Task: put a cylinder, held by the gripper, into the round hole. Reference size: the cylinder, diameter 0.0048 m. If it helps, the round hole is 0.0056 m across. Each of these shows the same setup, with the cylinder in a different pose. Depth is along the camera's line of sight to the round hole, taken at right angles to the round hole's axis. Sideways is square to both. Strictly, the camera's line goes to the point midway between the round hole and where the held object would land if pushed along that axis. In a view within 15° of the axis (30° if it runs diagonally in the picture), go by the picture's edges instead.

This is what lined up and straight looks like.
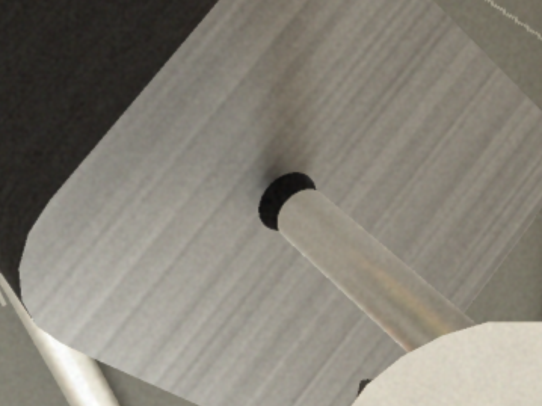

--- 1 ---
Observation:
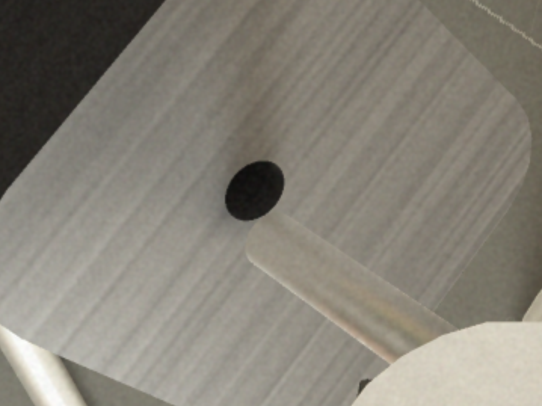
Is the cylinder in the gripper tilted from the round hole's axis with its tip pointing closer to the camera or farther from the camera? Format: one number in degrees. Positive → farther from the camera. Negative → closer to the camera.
-2
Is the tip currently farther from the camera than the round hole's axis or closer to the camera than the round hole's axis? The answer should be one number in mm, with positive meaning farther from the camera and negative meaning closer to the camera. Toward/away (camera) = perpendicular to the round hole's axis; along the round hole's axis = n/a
2.2
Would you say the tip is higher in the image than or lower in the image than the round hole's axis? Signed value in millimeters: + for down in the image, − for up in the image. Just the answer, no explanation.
2.2

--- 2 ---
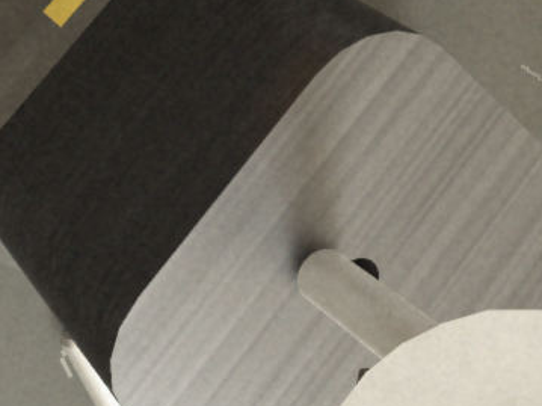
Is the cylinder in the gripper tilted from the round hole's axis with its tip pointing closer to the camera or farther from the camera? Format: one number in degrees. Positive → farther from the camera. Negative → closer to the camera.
8
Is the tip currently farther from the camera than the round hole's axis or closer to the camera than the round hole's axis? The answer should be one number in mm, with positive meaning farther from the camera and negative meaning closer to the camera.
-4.7

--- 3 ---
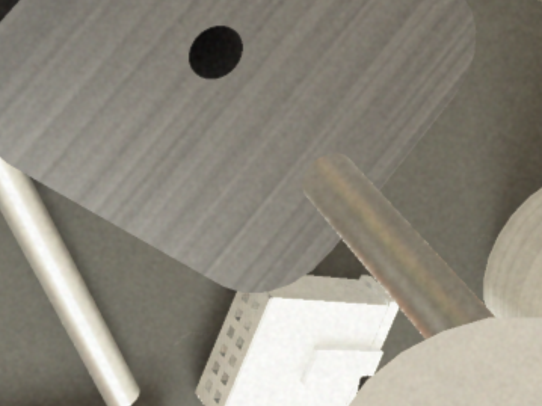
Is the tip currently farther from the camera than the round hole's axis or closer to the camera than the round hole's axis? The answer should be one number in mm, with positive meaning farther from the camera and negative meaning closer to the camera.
2.8
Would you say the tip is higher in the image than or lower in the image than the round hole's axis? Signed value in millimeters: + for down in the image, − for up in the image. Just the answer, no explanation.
2.2

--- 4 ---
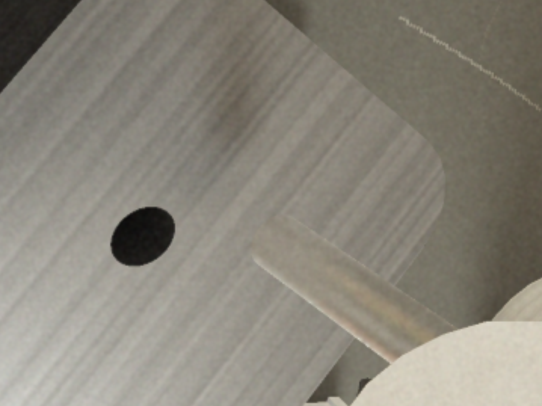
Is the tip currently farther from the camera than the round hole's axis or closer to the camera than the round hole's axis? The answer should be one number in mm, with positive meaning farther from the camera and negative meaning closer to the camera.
4.2
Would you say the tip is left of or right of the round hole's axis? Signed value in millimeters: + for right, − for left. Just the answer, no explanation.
7.3

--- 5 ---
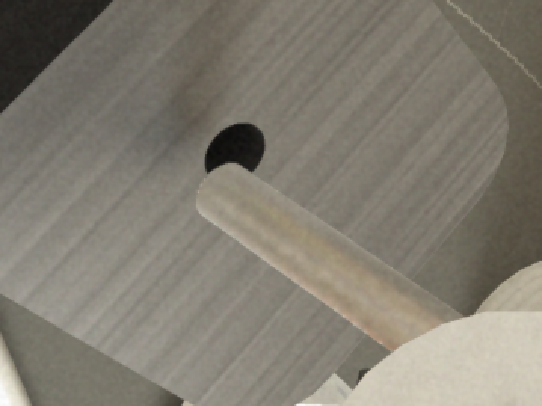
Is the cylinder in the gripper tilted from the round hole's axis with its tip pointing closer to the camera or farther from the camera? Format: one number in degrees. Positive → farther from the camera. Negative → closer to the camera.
-12
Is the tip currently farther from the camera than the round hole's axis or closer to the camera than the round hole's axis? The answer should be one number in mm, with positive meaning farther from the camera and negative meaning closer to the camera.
-2.6
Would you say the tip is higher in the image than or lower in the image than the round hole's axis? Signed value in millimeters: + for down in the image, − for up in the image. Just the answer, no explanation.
3.0

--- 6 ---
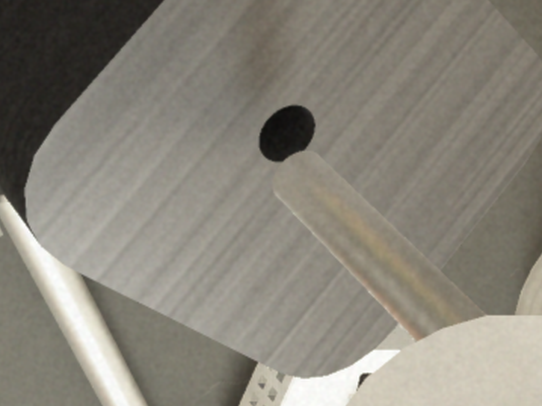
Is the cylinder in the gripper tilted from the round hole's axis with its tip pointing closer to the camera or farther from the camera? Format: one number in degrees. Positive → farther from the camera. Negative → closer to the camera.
-3
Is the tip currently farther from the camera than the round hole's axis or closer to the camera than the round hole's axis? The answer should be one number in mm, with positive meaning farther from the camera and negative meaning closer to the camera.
-1.4
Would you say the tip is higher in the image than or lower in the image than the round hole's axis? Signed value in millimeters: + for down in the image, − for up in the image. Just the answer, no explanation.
2.0

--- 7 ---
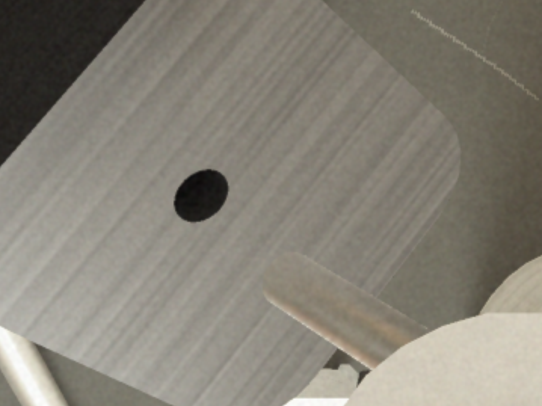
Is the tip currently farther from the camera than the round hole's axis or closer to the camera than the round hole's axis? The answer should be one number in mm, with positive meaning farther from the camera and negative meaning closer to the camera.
-0.2
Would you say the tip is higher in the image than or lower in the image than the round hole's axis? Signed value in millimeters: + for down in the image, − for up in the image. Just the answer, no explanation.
0.2
